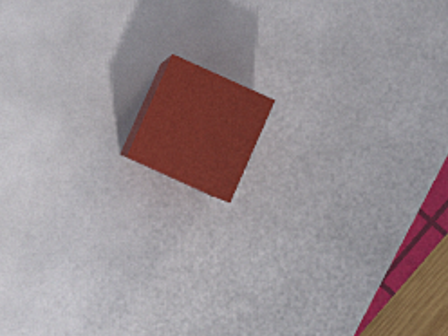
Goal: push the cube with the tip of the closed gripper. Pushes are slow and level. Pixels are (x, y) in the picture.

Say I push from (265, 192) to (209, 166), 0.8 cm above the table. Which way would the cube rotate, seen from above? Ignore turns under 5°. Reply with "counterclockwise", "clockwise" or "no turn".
clockwise
